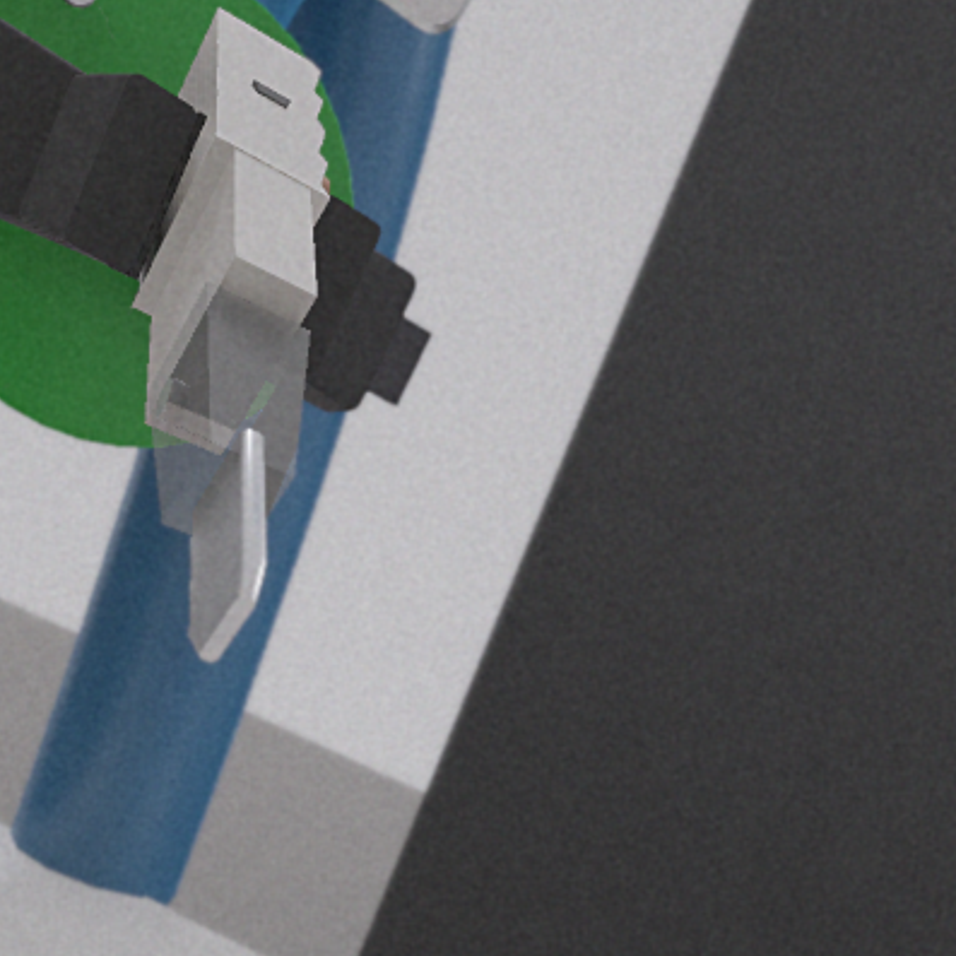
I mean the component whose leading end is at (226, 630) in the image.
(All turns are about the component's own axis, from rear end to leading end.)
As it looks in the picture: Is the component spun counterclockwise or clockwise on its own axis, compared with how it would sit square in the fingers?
counterclockwise

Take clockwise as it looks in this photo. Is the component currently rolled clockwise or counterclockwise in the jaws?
counterclockwise

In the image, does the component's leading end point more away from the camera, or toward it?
toward

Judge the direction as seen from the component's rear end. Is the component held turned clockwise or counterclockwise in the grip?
clockwise
